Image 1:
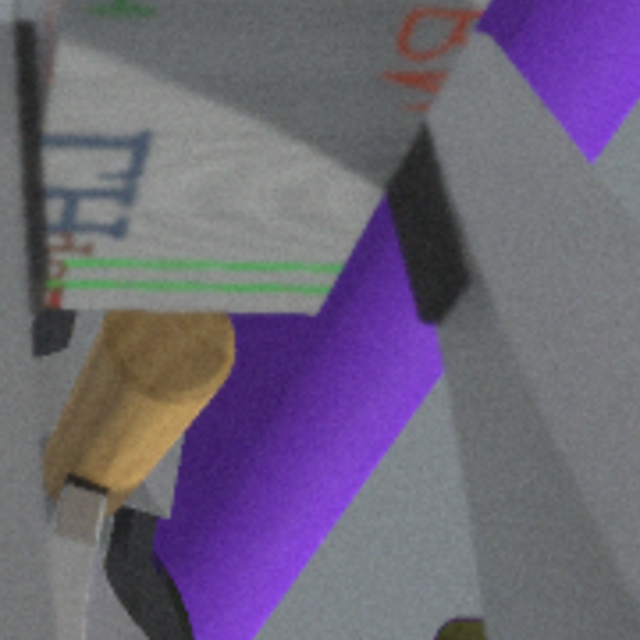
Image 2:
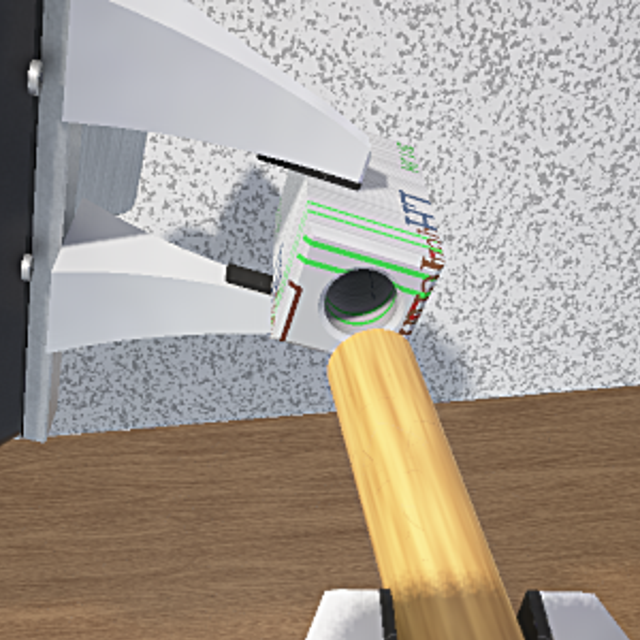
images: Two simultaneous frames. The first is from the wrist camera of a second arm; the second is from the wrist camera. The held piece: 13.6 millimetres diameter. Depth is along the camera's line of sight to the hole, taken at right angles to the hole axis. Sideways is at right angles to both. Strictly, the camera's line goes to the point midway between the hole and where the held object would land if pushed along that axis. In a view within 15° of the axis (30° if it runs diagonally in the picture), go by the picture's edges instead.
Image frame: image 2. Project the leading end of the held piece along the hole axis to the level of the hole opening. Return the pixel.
[359, 273]
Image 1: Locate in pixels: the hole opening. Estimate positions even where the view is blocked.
[148, 169]
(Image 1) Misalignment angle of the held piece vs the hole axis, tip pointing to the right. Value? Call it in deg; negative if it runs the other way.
+3
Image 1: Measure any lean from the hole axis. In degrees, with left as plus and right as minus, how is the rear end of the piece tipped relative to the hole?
+3°
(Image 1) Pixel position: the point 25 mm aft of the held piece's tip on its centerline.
[133, 396]
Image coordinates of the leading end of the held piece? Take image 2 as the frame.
[369, 362]
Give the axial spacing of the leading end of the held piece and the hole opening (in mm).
27.1 mm
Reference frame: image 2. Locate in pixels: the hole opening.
[361, 307]
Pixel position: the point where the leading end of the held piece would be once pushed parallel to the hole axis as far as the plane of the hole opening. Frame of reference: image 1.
[222, 196]
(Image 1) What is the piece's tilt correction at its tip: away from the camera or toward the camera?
The tip needs 8° away from the camera.
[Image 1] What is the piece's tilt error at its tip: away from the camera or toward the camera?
The tip is off by 8° toward the camera.
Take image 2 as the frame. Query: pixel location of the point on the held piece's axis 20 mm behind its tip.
[397, 451]
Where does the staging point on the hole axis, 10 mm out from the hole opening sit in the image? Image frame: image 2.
[364, 337]
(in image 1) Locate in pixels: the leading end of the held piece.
[171, 334]
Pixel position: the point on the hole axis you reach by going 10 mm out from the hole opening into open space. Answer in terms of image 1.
[132, 226]
